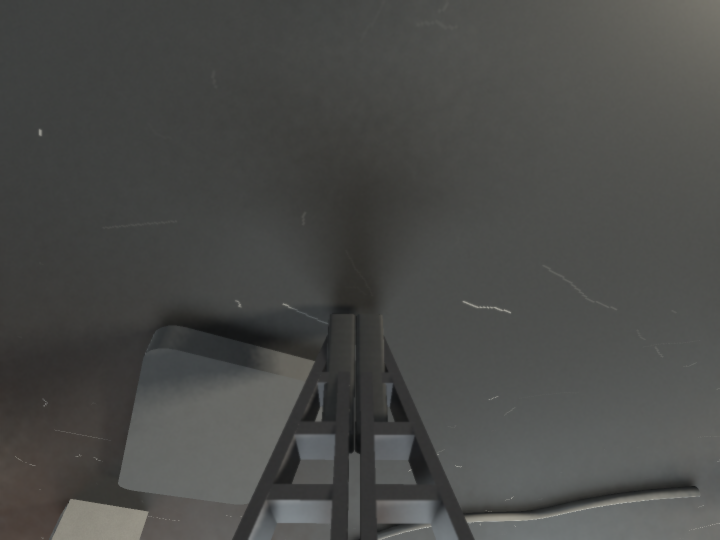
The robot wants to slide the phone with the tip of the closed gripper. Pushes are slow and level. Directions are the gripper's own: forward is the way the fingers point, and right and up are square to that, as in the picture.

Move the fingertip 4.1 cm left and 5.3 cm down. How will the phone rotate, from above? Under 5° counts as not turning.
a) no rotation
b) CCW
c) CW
a

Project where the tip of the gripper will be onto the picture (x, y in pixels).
(254, 406)
